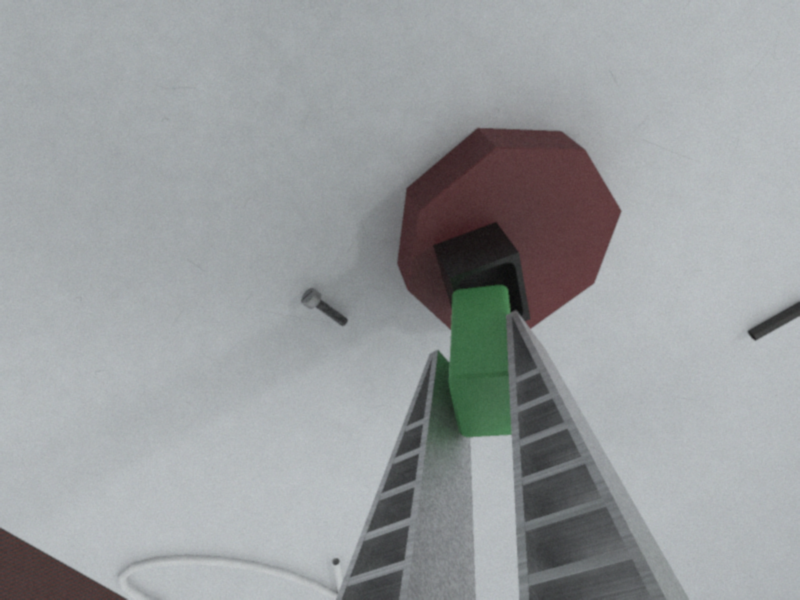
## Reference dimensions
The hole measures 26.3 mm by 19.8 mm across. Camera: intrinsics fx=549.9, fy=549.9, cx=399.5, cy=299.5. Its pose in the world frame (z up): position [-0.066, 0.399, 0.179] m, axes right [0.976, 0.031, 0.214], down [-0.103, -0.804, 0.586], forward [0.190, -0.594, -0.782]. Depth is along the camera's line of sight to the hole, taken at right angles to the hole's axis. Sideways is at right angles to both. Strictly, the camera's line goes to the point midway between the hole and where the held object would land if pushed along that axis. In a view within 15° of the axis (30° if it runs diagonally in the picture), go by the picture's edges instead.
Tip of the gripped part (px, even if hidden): (483, 315)
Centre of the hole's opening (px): (492, 299)
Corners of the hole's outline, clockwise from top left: (456, 280), (514, 259), (524, 317), (472, 336)
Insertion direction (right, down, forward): [-0.21, -0.59, 0.78]
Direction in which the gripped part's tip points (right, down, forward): [0.10, -0.57, 0.81]
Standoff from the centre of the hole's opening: 3.5 mm
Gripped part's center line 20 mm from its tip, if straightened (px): (505, 355)
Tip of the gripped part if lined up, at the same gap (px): (495, 305)
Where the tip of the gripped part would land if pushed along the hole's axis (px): (480, 309)

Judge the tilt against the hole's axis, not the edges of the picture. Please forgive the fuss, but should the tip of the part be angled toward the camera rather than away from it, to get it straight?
Yes

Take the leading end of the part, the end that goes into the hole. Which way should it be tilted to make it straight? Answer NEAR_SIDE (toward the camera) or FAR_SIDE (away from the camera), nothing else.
NEAR_SIDE

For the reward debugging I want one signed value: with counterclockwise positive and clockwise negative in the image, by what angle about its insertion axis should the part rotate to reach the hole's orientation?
4°

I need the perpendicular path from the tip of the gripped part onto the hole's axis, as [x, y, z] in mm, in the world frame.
[3.9, 3.7, 0.0]

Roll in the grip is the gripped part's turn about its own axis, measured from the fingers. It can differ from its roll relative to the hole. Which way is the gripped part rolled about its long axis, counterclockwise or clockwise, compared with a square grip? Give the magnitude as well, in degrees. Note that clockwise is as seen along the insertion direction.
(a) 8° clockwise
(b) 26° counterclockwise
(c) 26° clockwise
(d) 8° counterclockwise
c

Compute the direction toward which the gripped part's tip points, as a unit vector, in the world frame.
[0.32, -0.02, -0.95]

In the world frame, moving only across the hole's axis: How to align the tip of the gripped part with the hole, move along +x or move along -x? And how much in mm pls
3.9 mm +x

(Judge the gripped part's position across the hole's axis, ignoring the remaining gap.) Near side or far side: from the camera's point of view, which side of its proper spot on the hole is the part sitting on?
Far side

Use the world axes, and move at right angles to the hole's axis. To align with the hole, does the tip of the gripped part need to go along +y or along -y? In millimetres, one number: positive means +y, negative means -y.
+3.7

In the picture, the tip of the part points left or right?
right

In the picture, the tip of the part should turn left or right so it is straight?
left
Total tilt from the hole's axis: 18°
